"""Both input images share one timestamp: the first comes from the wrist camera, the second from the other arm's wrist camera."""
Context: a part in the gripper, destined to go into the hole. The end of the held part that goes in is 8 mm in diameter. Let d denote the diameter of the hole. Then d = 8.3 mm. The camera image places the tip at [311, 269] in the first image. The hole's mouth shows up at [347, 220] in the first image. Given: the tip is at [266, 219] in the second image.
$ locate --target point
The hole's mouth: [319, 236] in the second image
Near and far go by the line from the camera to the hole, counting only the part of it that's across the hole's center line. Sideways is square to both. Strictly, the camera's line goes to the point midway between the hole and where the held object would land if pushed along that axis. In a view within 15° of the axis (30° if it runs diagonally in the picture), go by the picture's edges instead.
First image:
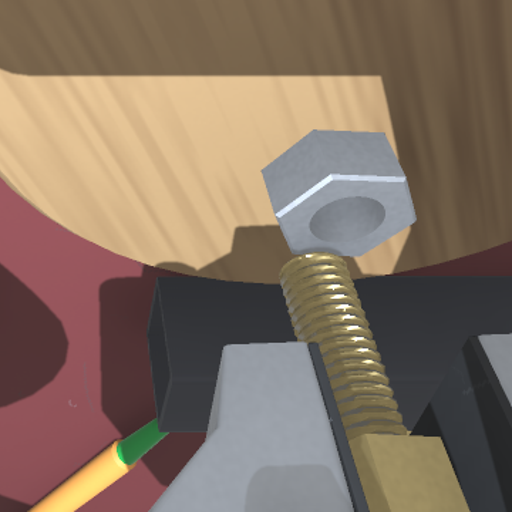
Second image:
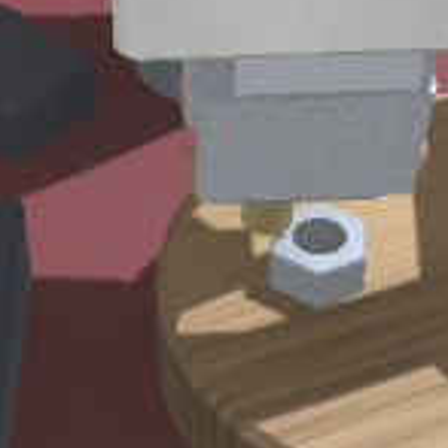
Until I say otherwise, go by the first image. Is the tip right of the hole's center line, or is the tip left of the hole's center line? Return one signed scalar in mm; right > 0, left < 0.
-5.6

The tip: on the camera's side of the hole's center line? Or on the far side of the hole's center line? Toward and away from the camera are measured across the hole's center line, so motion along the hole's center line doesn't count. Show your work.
The first image: tip at [311, 269], hole at [347, 220]
The second image: tip at [266, 219], hole at [319, 236]
Let g be the gap along the axis, d the offset away from the first image's camera, and s the offset to the right in the first image
s ≈ -5.6 mm
In the first image it looks 4.3 mm out along the axis: 0.82 g + 0.57 d + 0.02 s = 4.3
In the second image it looks -8.1 mm across the axis (right is positive): -0.88 d + 0.48 s = -8.1
Solving: g = 1.1 mm, d = 6.1 mm
=> Far side

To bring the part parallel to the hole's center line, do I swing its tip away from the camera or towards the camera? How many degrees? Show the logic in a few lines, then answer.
Tip at [311, 269]
20 mm back along its center line: [367, 441]
If it were straight, that would be at [367, 441]
The difference has a component of 0.0 px towards the camera
At about 4.21 px/mm, that's 0.0 / 4.21 = 0.0 mm
Its back end leans asin(0.0 / 20) = 0° that way
=> 0°

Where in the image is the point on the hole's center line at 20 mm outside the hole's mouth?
[414, 392]

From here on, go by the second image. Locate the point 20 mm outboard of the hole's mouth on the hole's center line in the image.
[325, 133]

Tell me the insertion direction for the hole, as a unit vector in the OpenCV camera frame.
[0.03, 0.68, 0.73]

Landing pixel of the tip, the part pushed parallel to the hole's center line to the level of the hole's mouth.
[266, 225]

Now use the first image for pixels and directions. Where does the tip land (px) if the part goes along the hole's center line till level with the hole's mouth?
[309, 262]
